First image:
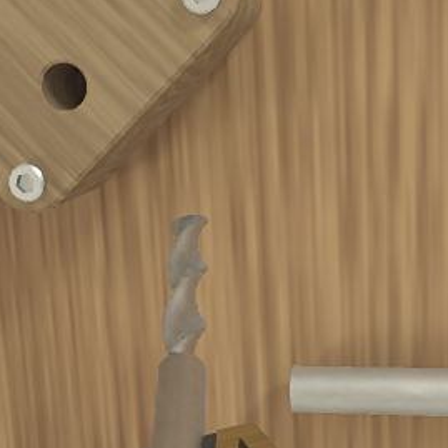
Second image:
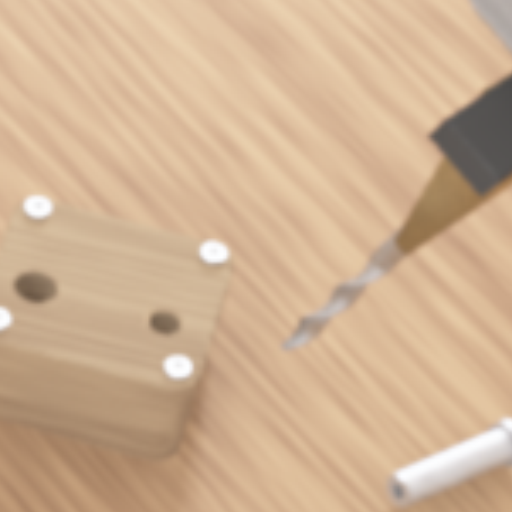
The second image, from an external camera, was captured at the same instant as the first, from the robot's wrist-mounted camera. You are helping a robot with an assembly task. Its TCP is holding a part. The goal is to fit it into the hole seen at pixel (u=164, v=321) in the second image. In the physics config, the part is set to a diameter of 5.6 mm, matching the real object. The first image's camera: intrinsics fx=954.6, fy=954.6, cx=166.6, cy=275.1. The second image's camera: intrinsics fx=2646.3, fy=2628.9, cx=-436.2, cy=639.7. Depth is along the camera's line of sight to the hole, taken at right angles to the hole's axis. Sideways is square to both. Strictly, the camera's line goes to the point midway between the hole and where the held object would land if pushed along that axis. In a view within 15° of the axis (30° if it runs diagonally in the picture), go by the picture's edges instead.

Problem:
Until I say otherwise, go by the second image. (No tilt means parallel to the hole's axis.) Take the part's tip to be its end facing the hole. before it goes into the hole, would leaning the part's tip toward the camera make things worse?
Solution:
no

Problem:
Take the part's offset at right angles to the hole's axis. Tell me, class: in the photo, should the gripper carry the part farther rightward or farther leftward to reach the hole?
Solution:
It should carry it farther leftward.

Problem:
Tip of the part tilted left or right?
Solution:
Left
